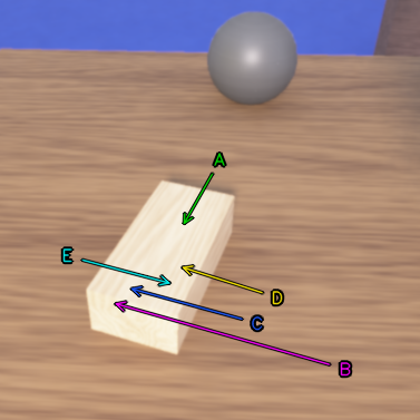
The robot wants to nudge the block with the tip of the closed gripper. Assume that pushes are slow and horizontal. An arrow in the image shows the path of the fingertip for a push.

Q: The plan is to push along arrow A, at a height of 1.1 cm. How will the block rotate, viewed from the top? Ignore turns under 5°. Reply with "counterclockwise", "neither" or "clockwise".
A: neither

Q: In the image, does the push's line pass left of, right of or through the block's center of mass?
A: Through it

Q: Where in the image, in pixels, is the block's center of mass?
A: (168, 257)

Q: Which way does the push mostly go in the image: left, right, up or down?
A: down

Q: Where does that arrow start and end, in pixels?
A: From (212, 173) to (184, 223)
